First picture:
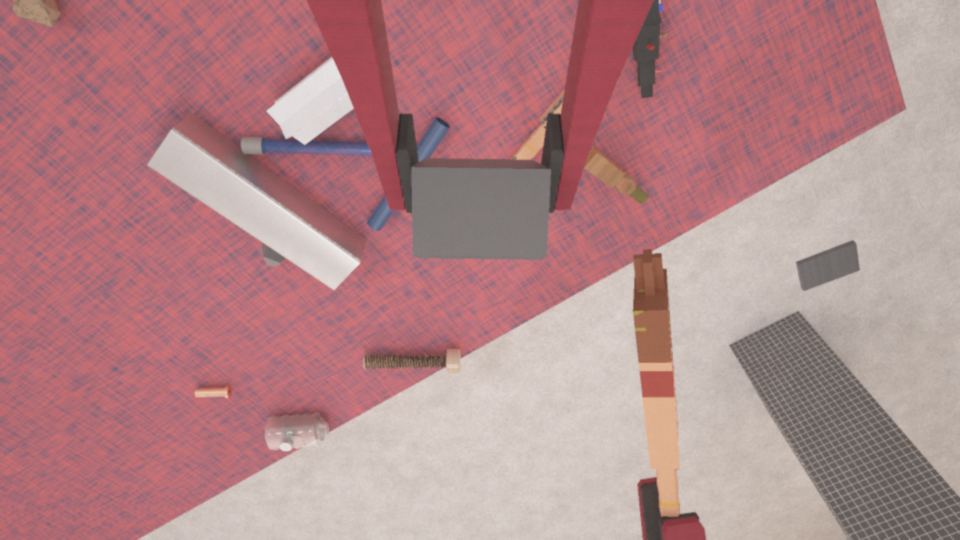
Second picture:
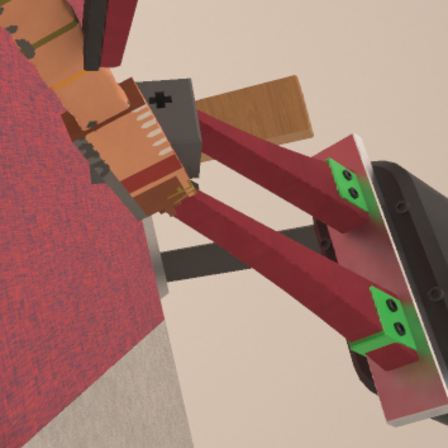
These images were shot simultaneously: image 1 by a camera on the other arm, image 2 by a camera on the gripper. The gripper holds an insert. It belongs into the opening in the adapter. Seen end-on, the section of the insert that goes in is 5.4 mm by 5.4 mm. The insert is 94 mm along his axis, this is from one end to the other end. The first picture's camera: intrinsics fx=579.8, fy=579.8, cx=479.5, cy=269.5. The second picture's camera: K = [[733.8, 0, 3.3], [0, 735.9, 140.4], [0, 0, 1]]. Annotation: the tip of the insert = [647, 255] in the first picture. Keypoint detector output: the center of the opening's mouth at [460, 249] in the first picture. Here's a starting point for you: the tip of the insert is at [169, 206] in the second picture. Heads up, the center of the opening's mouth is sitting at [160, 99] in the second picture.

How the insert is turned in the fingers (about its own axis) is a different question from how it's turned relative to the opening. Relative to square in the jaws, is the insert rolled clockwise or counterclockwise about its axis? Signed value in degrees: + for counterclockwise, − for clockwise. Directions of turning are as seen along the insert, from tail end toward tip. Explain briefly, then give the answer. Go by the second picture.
Across its tip, its midline runs from [159, 211] to [179, 201]
Square in the fingers, that would run from [158, 208] to [180, 205]
So it's rolled about 20° counterclockwise
=> 20

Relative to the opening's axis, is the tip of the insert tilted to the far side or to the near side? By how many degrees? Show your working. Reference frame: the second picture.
Tip at [169, 206]
50 mm back along its center line: [106, 116]
If it were straight, that would be at [175, 53]
The difference has a component of 51.2 px to the near side
At about 3.82 px/mm, that's 51.2 / 3.82 = 13.4 mm
Its tail end leans asin(13.4 / 50) = 16° that way, so its tip points to the far side
=> 16 degrees to the far side

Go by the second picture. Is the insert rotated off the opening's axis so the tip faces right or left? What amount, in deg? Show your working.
Tip at [169, 206]
50 mm back along its center line: [106, 116]
If it were straight, that would be at [175, 53]
The difference has a component of 65.7 px left
At about 5.42 px/mm, that's 65.7 / 5.42 = 12.1 mm
Its tail end leans asin(12.1 / 50) = 14° that way, so its tip points right
=> 14 degrees right

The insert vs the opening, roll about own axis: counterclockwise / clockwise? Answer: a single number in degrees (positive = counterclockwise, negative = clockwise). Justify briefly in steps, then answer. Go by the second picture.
Across its tip, its midline runs from [159, 211] to [179, 201]
Matched to the opening, that would run from [158, 208] to [180, 204]
So it's rolled about 17° counterclockwise
=> 17

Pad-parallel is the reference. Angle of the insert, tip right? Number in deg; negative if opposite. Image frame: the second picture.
23

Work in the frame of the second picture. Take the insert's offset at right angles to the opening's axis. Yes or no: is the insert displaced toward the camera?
Yes

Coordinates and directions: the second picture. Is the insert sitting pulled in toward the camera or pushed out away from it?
Pulled in toward the camera, 36.3 mm.
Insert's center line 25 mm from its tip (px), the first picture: [656, 354]
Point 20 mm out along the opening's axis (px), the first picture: [460, 347]
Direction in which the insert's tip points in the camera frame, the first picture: [-0.22, -0.84, -0.49]
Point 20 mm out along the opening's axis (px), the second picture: [161, 45]
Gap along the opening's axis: 1.1 mm
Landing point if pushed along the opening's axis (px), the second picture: [169, 209]
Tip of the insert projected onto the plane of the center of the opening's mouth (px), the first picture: [647, 250]

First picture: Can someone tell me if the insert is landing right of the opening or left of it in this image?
It's landing right of it.

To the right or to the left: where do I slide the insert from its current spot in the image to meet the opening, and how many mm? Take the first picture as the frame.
To the left, 35.8 mm
